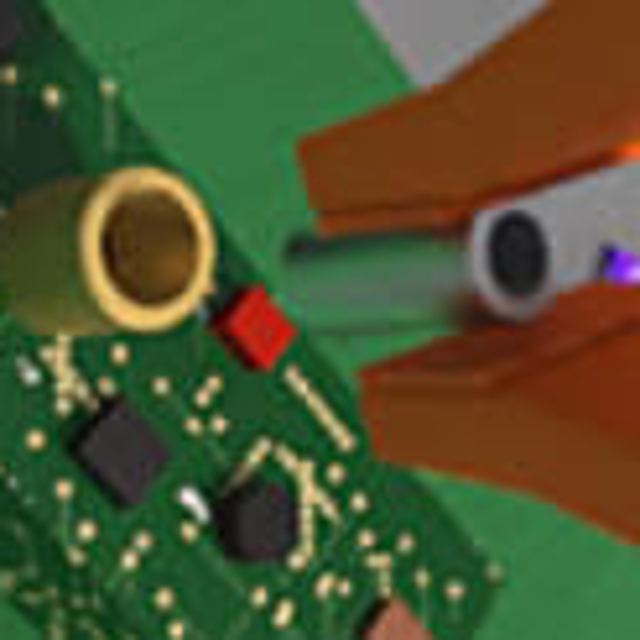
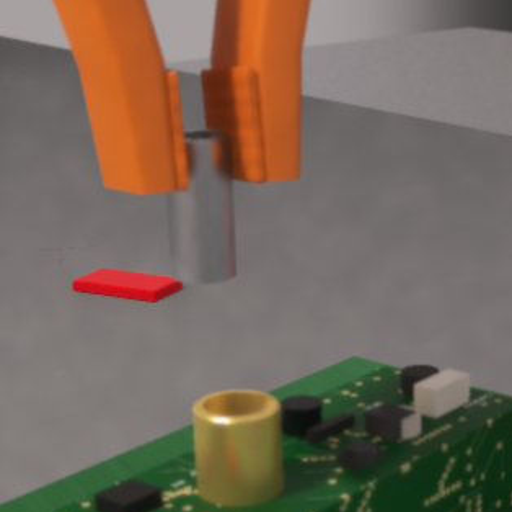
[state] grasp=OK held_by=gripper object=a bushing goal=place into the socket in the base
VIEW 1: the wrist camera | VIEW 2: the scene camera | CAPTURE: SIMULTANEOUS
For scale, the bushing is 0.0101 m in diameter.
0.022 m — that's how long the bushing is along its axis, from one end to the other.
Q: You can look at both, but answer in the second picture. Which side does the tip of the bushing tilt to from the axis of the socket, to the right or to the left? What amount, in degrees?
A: 0 degrees
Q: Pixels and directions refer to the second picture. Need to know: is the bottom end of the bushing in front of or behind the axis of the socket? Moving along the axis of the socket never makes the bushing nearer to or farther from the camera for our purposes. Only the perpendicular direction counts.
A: In front
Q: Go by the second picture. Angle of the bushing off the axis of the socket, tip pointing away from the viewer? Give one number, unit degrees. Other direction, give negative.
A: 0
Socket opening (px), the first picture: (150, 247)
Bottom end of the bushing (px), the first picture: (329, 275)
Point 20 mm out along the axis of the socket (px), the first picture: (292, 227)
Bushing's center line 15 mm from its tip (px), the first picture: (455, 261)
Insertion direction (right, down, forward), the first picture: [-0.70, 0.10, 0.71]
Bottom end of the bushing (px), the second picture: (204, 274)
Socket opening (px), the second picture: (236, 404)
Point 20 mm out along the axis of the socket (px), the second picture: (230, 285)
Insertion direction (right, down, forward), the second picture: [0.00, 0.94, 0.35]
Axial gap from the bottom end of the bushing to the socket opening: 22 mm
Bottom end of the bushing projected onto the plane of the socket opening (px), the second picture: (211, 409)
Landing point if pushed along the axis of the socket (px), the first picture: (167, 293)
